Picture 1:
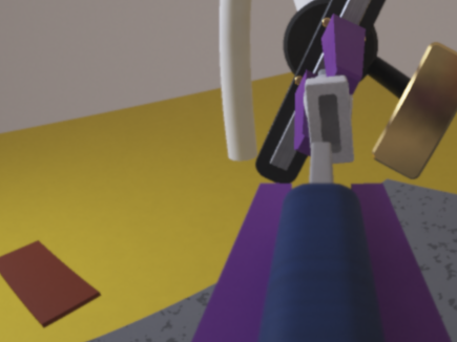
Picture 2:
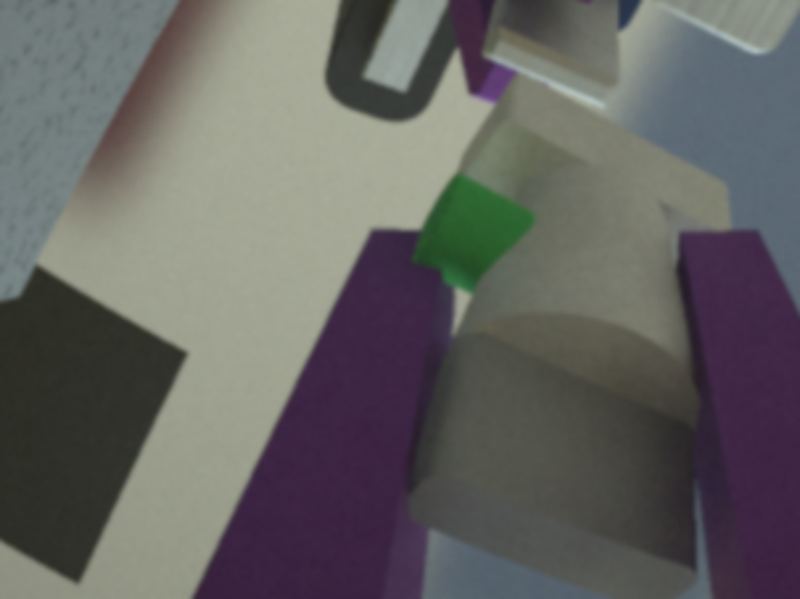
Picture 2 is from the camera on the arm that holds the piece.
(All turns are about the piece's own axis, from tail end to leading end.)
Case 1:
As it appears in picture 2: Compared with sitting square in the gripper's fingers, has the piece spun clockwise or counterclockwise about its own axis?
clockwise
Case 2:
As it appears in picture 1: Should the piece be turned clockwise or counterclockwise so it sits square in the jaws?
clockwise
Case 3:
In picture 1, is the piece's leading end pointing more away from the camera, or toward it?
toward
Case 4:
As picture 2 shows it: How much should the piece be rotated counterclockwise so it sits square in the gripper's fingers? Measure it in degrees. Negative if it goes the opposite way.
+30
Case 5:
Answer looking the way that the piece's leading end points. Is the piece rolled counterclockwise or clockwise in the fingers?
clockwise
